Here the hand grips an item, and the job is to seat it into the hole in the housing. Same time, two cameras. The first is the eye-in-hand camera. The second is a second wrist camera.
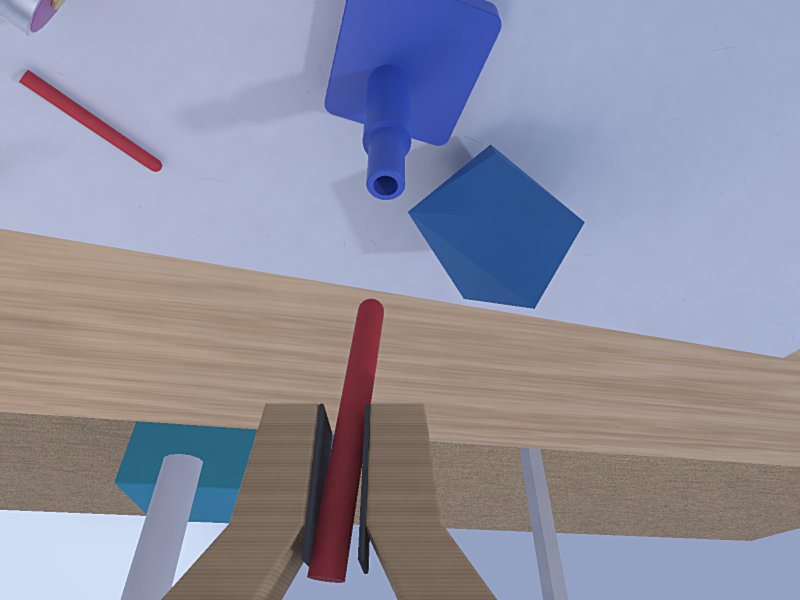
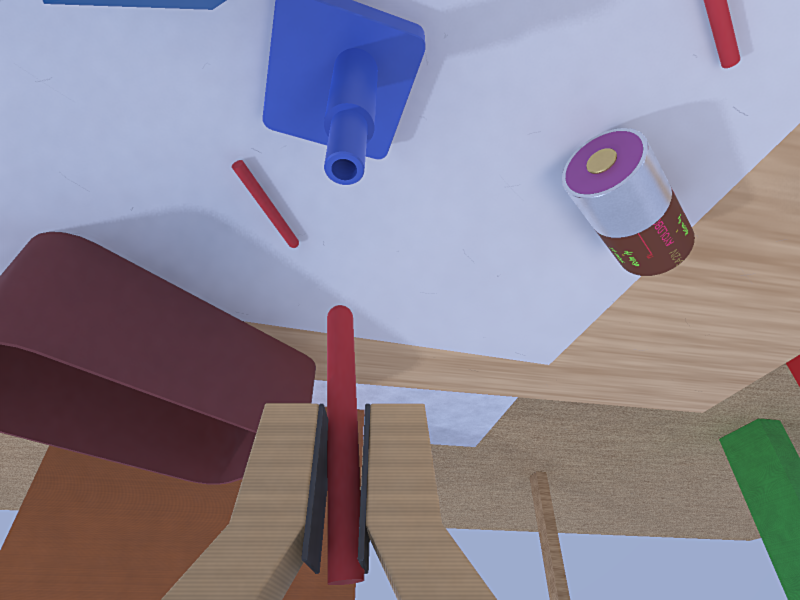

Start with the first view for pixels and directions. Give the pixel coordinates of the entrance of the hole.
(385, 185)
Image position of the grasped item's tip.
(372, 301)
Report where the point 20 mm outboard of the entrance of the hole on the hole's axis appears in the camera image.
(384, 236)
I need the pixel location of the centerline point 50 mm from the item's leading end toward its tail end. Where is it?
(328, 563)
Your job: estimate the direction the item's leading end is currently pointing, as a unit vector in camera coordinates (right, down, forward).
[0.10, -0.78, 0.61]
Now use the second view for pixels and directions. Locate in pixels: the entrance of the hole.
(344, 169)
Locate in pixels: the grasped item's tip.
(339, 307)
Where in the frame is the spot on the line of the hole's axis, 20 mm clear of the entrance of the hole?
(338, 220)
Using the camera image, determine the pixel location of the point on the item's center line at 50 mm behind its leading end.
(345, 566)
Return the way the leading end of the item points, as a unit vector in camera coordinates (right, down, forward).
[-0.10, -0.79, 0.60]
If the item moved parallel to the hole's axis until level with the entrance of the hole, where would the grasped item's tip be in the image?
(352, 181)
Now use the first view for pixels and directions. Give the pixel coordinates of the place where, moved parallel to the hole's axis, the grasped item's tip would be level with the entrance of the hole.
(378, 174)
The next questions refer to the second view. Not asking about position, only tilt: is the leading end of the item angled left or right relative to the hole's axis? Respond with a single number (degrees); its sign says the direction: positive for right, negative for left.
-5
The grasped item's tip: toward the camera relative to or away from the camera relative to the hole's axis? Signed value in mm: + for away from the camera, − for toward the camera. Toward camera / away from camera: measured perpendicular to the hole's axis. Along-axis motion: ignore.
3.4
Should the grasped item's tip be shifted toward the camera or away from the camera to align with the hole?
toward
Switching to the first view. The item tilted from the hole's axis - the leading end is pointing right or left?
right
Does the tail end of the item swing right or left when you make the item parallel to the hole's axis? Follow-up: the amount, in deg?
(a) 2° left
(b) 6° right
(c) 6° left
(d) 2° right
b
